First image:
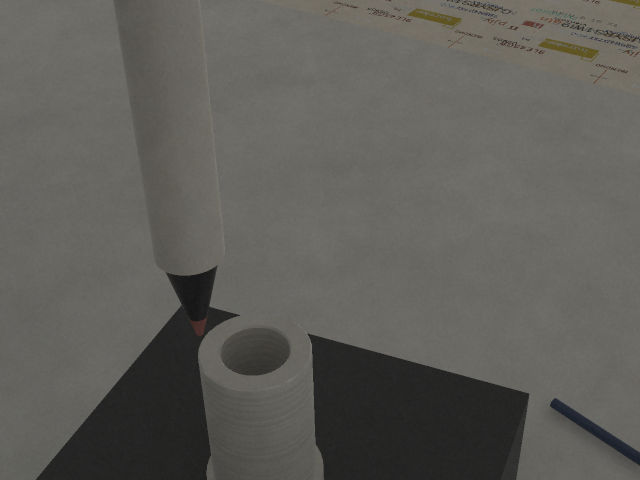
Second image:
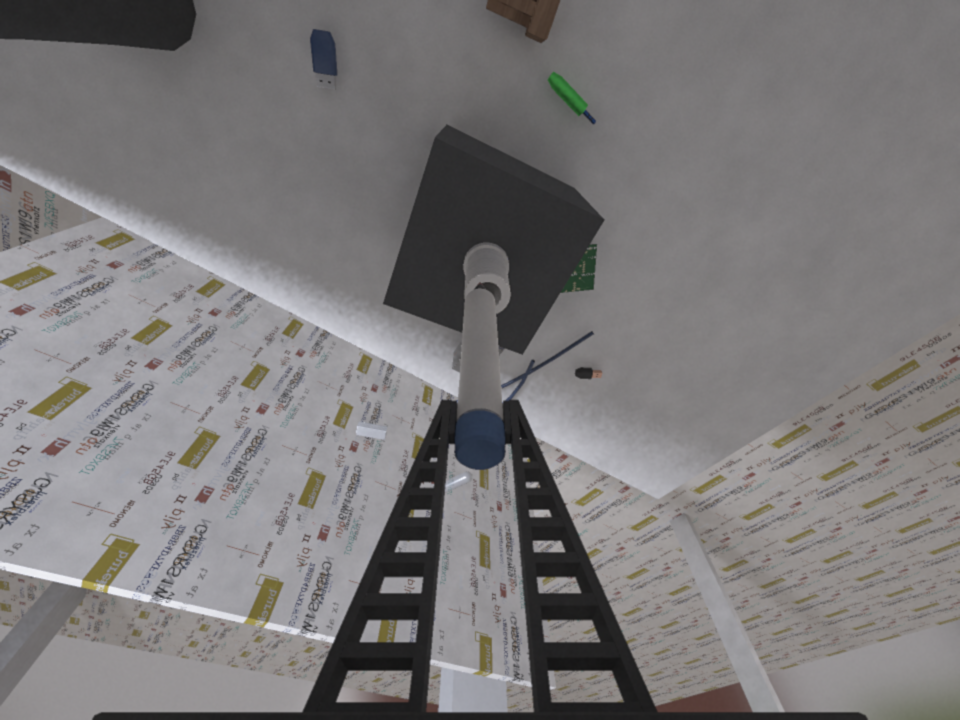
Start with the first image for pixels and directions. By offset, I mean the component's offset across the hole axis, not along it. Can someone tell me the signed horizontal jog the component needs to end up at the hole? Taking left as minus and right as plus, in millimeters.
+13.1 mm
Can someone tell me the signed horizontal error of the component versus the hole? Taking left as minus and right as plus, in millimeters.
-13.1 mm
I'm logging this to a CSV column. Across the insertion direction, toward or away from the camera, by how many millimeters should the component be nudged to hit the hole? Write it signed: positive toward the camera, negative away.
-2.7
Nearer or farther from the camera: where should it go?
farther
